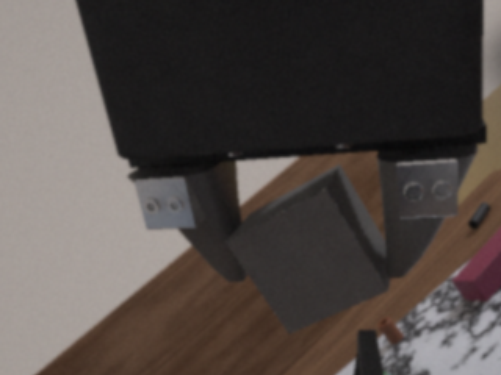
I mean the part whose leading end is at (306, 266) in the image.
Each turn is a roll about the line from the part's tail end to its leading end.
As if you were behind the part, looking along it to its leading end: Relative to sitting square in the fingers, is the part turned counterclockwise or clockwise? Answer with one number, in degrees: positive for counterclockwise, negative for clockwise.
-25
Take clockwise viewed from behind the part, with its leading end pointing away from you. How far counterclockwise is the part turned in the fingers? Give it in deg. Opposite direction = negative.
-25
